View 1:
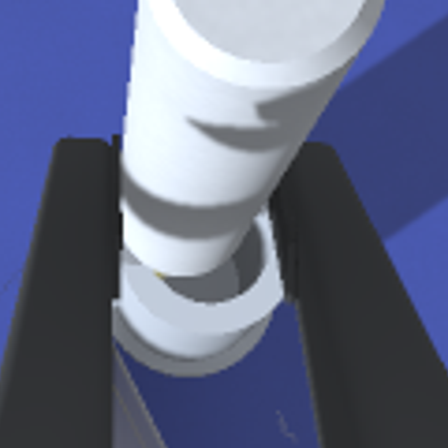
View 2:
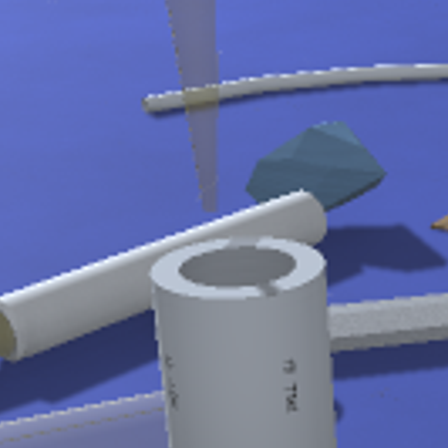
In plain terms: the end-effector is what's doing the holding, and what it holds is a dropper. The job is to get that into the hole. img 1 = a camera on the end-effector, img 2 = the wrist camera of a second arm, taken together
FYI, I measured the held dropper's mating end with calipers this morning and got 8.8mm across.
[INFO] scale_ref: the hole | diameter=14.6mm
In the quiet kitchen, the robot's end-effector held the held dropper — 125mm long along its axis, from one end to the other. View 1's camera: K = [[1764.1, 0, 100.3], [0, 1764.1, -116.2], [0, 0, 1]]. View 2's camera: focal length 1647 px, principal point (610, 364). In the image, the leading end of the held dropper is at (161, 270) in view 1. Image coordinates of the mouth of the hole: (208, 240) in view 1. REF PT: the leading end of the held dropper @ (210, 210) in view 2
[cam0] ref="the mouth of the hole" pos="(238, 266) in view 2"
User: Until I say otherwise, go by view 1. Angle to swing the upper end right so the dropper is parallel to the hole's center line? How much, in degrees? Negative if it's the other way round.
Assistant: 0

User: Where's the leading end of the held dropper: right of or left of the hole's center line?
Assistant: Left

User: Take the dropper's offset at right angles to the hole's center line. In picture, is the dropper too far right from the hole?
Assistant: No

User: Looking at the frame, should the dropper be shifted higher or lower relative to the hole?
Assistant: Higher

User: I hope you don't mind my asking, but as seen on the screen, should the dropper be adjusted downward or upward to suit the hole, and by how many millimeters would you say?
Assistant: Upward, 4 mm

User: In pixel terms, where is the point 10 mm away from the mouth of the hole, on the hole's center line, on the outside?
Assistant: (214, 228)

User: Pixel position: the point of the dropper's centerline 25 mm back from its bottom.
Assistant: (171, 241)

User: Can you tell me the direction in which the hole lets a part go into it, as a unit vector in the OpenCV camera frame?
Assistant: [-0.01, 0.32, 0.95]

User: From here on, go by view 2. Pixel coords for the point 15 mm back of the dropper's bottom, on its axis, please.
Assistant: (200, 95)

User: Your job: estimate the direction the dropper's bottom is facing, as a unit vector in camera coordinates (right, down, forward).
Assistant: [-0.01, 0.91, 0.41]

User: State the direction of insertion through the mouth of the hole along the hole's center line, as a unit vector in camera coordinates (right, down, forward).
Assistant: [-0.01, 0.91, 0.41]

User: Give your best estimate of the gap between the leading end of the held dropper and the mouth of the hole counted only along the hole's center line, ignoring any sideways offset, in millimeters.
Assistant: 5

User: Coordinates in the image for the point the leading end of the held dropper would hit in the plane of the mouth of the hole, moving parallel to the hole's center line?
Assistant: (214, 250)

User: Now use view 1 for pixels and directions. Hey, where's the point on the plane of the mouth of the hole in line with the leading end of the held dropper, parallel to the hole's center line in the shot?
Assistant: (159, 276)
